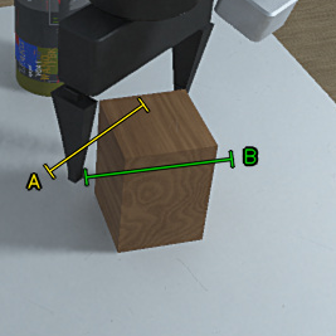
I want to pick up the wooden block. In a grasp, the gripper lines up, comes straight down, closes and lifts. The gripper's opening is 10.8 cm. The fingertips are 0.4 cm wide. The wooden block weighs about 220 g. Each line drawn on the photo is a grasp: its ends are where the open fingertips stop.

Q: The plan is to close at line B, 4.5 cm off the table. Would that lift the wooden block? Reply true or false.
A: true
